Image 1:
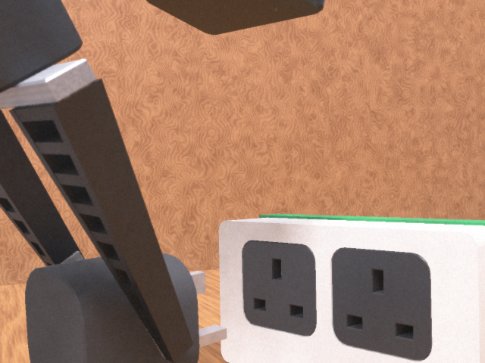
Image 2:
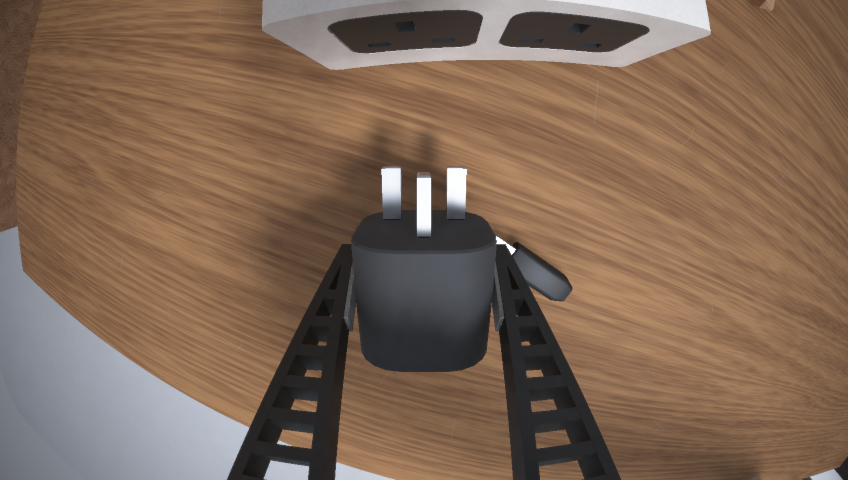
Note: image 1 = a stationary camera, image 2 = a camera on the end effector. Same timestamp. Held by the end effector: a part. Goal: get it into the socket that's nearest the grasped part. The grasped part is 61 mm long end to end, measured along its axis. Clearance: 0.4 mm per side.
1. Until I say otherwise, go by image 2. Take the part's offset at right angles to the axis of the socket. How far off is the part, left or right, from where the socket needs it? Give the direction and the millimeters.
3 mm right
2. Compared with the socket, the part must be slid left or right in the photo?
Left
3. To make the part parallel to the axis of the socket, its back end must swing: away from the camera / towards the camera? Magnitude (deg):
4° towards
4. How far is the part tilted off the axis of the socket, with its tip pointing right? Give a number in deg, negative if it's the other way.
+3
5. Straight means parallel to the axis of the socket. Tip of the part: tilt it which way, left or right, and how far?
3° to the left
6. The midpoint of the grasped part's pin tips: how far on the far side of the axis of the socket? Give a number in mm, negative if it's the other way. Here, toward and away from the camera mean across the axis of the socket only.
-1
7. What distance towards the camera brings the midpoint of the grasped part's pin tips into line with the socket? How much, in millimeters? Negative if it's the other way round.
-1
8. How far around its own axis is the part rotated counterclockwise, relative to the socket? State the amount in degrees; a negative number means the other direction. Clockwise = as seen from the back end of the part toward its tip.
-4
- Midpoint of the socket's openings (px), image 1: (276, 286)
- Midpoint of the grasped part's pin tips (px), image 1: (203, 300)
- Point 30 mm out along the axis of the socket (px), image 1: (226, 296)
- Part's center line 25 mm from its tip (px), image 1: (147, 315)
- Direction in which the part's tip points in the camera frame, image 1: [0.76, -0.08, 0.65]
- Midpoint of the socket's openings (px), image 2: (408, 34)
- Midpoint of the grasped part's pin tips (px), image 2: (423, 170)
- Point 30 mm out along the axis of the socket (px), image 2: (412, 125)
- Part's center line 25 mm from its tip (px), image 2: (423, 245)
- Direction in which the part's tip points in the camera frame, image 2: [0.00, -0.94, -0.33]
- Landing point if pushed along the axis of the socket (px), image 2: (417, 33)
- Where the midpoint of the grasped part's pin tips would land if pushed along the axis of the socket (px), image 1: (281, 285)
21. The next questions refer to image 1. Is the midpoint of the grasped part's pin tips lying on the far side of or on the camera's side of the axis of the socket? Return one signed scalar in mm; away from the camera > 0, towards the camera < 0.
-3
